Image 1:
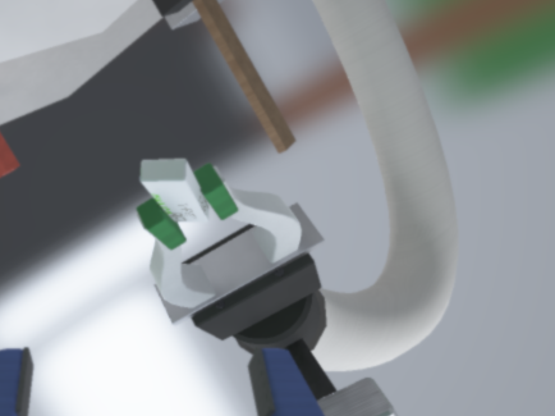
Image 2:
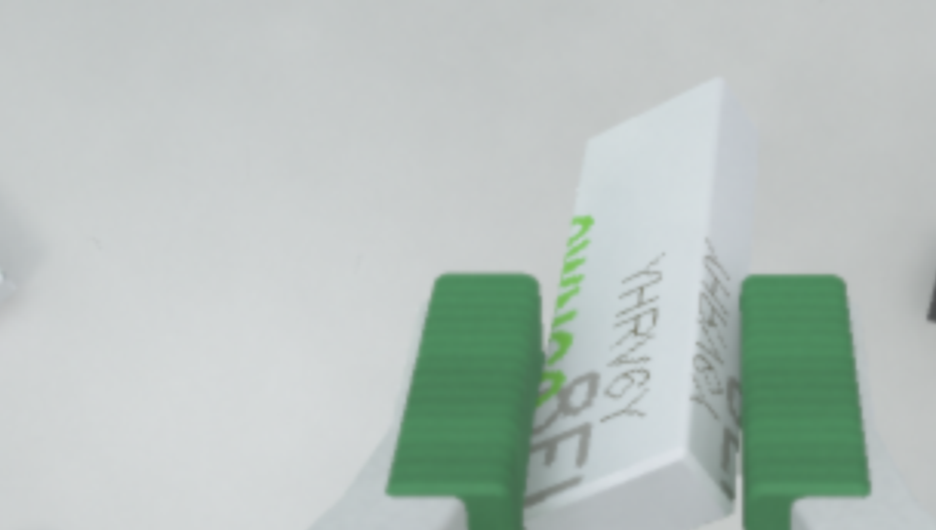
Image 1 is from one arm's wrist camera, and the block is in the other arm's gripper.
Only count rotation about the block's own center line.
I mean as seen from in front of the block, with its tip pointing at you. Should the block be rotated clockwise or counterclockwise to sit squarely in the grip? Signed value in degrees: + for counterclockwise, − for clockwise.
31
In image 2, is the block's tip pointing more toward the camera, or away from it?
Away
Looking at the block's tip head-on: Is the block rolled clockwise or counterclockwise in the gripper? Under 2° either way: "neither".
Clockwise
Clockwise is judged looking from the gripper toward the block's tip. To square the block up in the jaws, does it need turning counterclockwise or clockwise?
Clockwise
